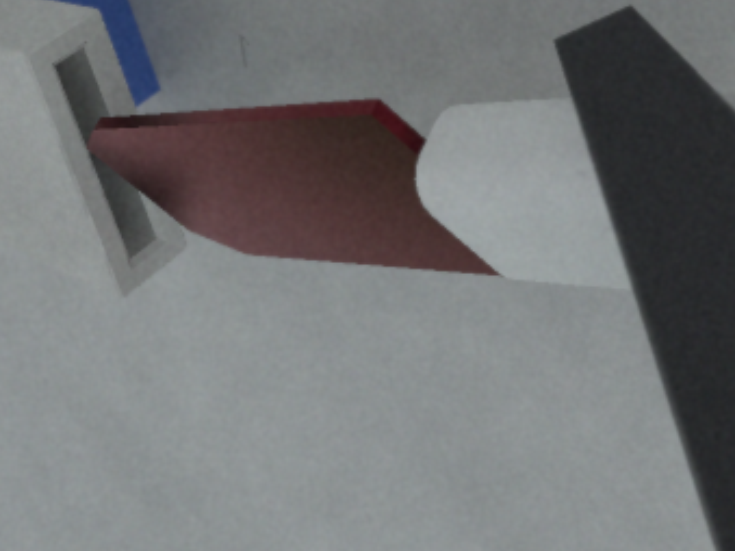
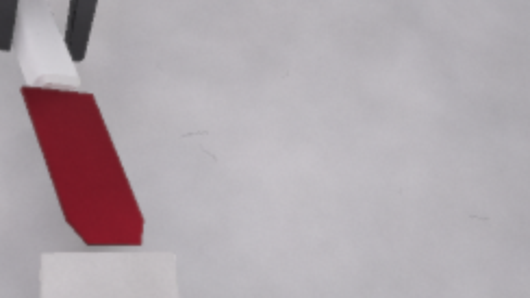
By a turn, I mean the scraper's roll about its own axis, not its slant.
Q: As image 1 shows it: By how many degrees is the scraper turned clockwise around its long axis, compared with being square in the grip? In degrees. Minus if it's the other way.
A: -10.3

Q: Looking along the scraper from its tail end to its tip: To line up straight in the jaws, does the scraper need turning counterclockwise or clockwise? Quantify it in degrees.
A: clockwise, 10.3°

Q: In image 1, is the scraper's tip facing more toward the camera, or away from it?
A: away

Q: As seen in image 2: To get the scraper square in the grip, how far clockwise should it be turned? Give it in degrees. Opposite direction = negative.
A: -10.3
